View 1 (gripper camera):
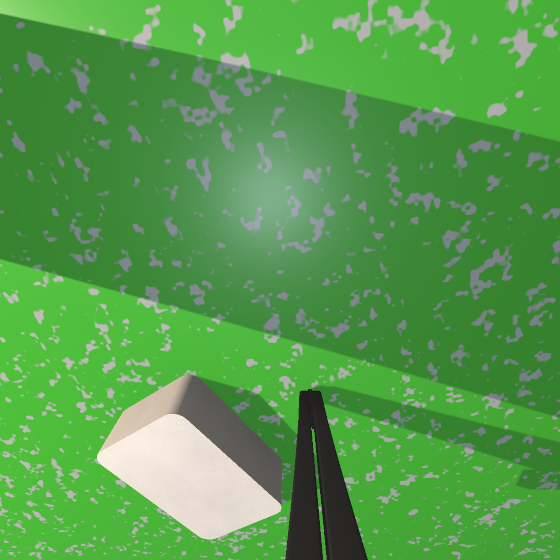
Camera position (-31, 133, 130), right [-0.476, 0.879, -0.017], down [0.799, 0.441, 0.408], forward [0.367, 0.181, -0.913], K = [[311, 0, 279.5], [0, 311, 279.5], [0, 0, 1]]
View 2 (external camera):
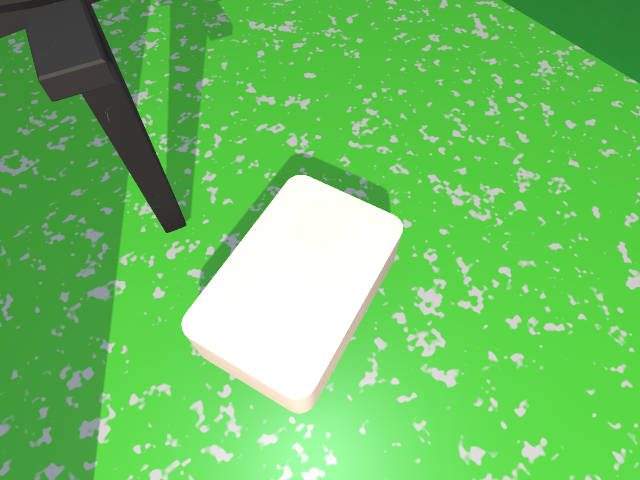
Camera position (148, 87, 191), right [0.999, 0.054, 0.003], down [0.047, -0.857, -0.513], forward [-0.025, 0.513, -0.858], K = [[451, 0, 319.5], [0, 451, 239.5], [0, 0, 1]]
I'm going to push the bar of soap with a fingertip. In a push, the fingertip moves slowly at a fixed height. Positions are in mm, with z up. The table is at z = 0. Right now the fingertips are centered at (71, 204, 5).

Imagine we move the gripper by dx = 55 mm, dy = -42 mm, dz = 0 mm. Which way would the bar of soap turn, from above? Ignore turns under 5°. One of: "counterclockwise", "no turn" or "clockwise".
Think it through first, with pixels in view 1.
The push goes from (309, 396) to (197, 433).
In view 1, it goes mostly left.
The center of mass is at (199, 461). Projected to the push's height, it's at (202, 448).
The push's line passes above the center of mass.
Pushing left, above the center of mass, turns it counterclockwise.
Answer: counterclockwise

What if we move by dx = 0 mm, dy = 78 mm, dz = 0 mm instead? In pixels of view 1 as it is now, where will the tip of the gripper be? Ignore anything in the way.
(426, 446)

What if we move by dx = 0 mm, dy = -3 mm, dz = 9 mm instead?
(306, 408)

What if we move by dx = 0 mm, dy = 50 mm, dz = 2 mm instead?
(387, 432)
